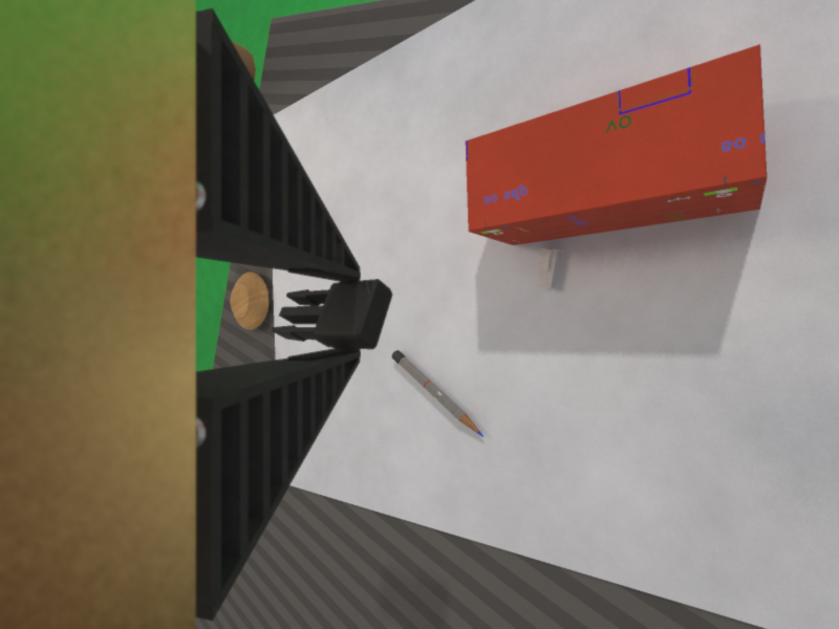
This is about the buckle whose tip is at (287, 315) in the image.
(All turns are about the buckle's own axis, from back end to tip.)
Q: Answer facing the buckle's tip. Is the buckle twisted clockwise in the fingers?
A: no
